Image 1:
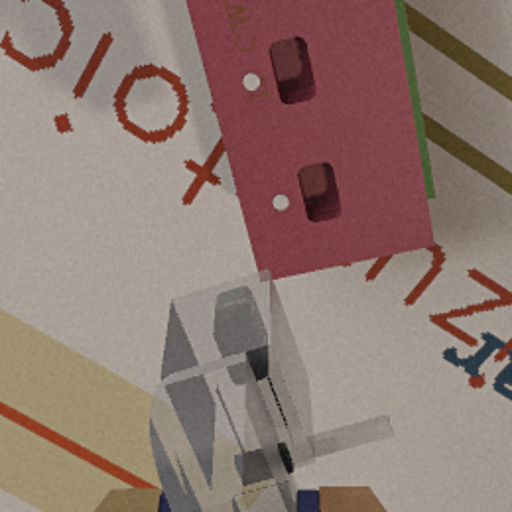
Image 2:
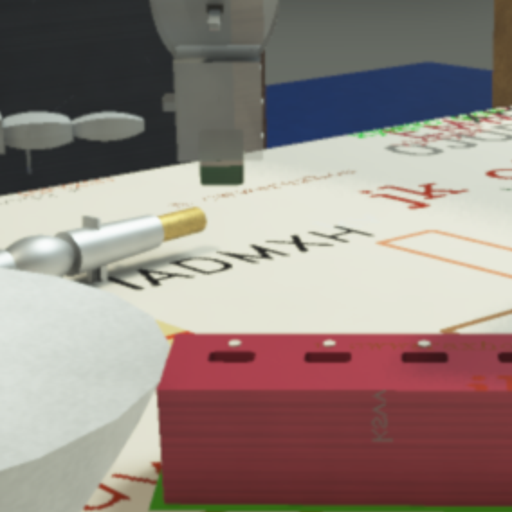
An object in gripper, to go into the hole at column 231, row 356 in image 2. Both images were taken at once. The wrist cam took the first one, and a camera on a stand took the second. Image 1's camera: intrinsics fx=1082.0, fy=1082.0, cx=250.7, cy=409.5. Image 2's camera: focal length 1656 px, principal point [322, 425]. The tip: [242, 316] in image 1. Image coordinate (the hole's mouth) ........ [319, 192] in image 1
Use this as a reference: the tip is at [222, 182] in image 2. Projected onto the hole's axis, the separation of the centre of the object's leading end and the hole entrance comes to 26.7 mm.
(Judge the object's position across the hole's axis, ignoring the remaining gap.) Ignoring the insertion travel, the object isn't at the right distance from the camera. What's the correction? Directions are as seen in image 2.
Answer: Bring it closer to the camera.
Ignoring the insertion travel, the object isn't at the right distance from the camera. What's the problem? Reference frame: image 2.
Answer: It's too far from the camera.
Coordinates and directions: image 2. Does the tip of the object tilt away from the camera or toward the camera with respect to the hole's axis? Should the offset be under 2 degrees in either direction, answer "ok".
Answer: ok
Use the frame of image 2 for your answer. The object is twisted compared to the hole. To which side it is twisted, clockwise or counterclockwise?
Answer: Counterclockwise
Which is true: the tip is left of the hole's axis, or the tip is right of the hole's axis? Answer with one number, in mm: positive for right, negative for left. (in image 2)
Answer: -0.2
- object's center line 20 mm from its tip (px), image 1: [240, 415]
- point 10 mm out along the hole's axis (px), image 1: [322, 224]
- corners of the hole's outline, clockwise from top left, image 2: [209, 351], [256, 351], [253, 362], [206, 362]
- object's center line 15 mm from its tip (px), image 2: [219, 91]
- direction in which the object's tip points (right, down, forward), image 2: [0.01, 0.89, 0.45]
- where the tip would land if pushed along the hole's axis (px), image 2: [229, 334]
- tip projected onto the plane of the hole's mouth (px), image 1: [248, 218]
